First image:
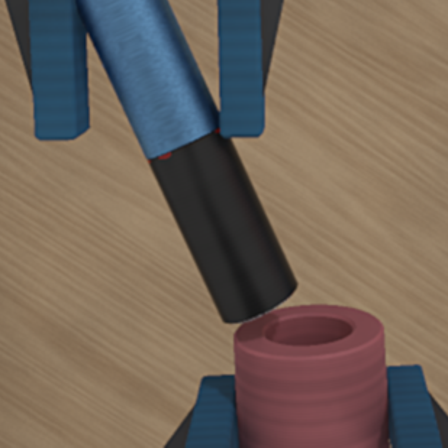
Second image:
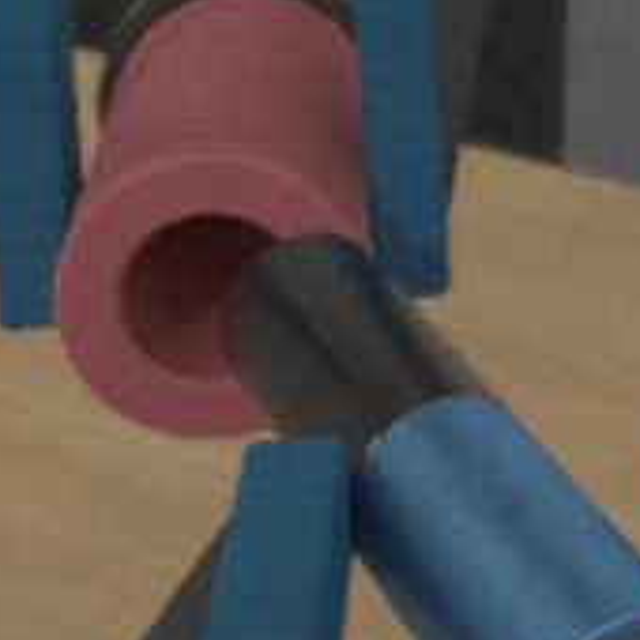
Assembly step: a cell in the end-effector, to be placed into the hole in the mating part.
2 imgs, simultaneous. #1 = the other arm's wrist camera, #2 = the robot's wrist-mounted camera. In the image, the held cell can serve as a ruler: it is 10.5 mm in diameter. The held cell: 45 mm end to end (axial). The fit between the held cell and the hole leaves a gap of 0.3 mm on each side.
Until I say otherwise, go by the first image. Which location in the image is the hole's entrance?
[308, 328]

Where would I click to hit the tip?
[261, 304]

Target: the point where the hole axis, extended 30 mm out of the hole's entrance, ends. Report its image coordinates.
[296, 90]

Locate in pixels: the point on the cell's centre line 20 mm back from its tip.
[194, 159]

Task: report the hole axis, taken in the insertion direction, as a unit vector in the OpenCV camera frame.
[0.05, 1.00, 0.06]

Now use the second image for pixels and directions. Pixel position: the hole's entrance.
[211, 300]

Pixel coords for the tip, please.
[301, 313]

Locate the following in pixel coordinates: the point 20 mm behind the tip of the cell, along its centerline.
[425, 469]

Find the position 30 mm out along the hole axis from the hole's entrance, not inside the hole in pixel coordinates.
[157, 589]

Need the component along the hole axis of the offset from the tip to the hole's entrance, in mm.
3.6 mm

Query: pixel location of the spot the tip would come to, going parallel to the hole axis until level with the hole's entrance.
[304, 285]

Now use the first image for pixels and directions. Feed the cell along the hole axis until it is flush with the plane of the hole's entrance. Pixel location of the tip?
[262, 332]

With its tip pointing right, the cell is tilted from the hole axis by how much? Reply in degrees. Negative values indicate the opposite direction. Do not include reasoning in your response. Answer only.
21.3

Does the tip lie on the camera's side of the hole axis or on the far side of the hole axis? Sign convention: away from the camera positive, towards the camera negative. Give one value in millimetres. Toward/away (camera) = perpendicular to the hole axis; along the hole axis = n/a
-0.2
